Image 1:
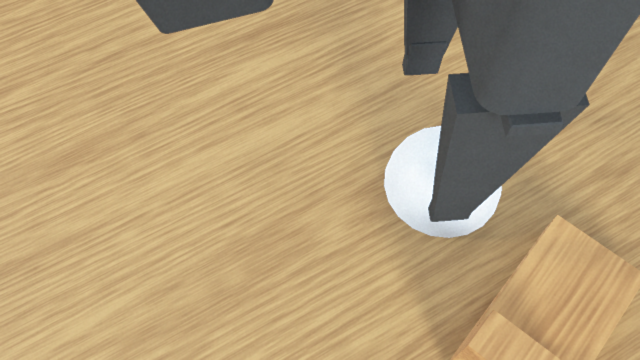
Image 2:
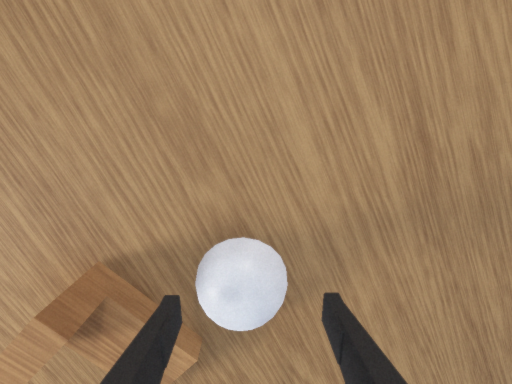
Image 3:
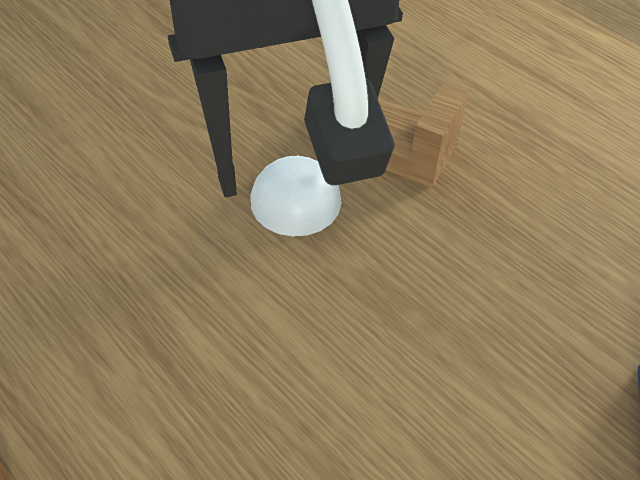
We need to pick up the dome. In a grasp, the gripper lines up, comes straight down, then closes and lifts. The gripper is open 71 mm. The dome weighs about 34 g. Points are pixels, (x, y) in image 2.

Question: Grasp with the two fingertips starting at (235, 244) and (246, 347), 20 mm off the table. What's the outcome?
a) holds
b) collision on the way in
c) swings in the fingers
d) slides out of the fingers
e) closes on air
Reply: d

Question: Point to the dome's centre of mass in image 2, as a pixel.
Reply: (241, 289)
